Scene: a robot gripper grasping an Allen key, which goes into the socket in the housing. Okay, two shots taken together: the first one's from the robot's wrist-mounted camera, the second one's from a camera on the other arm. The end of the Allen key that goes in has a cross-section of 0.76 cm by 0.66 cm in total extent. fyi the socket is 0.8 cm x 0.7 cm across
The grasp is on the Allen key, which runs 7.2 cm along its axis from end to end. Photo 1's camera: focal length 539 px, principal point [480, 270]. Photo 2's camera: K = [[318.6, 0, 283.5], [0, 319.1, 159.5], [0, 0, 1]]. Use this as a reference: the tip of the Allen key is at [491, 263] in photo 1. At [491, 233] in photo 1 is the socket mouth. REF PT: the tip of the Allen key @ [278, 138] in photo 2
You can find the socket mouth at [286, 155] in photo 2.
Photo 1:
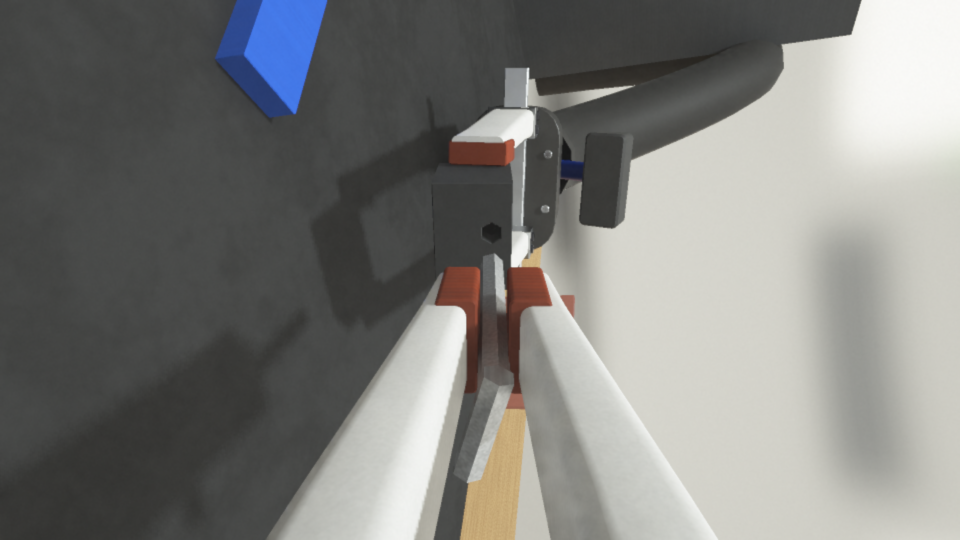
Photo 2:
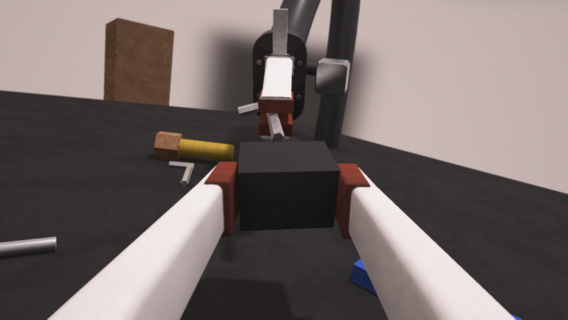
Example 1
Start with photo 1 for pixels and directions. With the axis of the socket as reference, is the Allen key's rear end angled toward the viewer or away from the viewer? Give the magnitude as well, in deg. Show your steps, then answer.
If it were straight, the Allen key would be seen about 23° from end-on
It's seen about 24° from end-on
Its rear end leans 24 - 23 = 1° away from the viewer, so its tip points toward the viewer
Final answer: 1 degree away
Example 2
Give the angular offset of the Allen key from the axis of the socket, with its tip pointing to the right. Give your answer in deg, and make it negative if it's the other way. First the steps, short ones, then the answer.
Tip at [491, 263]
50 mm back along its center line: [493, 343]
If it were straight, that would be at [491, 341]
The difference has a component of 1.7 px to the right
At about 4.05 px/mm, that's 1.7 / 4.05 = 0.4 mm
Its rear end leans asin(0.4 / 50) = 0° that way
Final answer: 0
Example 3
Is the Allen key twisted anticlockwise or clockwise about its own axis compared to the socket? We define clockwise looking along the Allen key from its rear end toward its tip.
Clockwise
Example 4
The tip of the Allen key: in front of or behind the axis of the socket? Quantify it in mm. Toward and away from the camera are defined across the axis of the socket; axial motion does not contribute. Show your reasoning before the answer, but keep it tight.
Photo 1: tip at [491, 263], socket at [491, 233]
Photo 2: tip at [278, 138], socket at [286, 155]
Let g be the gap along the axis, d the offset away from photo 1's camera, and s the offset to the right in photo 1
s ≈ -0.1 mm
In photo 1 it looks 9.9 mm out along the axis: 0.33 g + 0.94 d = 9.9
In photo 2 it looks 10.6 mm out along the axis: 0.43 g + 0.23 d + 0.87 s = 10.6
Solving: g = 23.7 mm, d = 2.2 mm
Final answer: 2.2 mm behind
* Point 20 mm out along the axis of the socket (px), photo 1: [491, 253]
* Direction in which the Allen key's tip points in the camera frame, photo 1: [0.01, -0.41, 0.91]
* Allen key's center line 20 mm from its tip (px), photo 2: [275, 126]
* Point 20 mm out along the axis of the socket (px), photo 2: [282, 140]
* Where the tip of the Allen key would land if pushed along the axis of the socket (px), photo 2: [282, 155]
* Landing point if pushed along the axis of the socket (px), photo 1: [491, 238]
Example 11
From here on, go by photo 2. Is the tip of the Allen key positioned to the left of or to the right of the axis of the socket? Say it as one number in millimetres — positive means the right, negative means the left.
-2.2
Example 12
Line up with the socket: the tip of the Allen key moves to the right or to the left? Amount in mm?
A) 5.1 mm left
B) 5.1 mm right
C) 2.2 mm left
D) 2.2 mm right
D
